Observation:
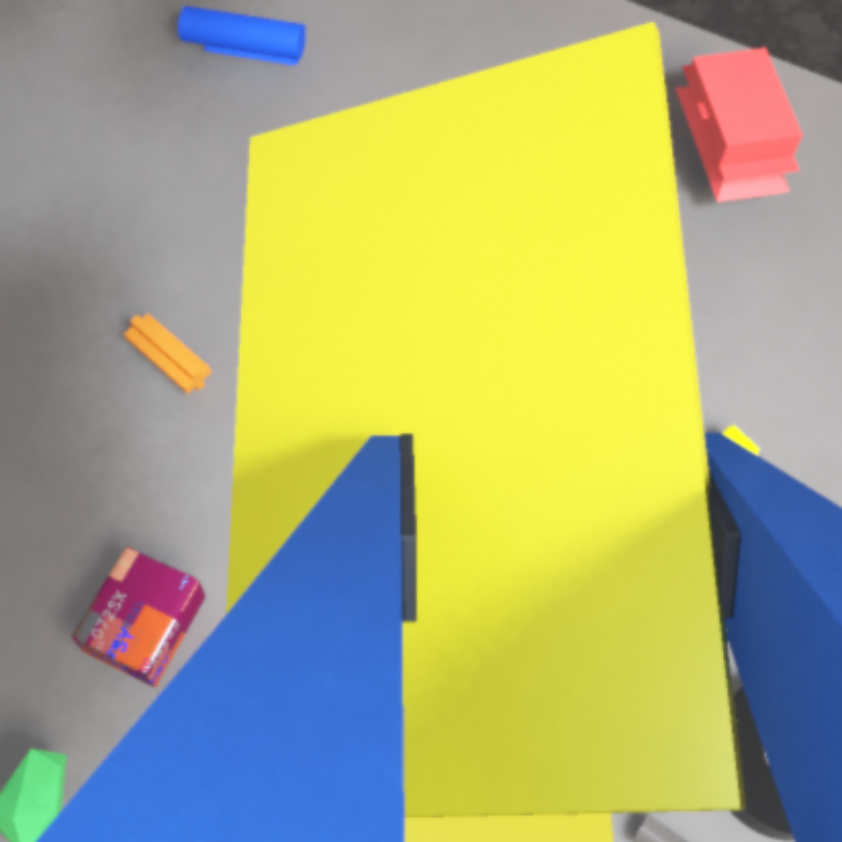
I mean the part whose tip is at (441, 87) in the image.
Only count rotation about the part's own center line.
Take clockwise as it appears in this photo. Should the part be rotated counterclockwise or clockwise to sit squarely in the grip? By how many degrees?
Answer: 27° clockwise
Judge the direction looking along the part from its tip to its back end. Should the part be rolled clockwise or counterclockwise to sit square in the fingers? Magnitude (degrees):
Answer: 27° counterclockwise
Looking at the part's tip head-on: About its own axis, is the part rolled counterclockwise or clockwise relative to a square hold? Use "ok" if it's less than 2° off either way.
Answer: clockwise
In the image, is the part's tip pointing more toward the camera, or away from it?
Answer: away
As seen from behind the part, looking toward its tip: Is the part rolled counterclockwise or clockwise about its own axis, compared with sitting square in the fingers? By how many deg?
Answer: 27° counterclockwise
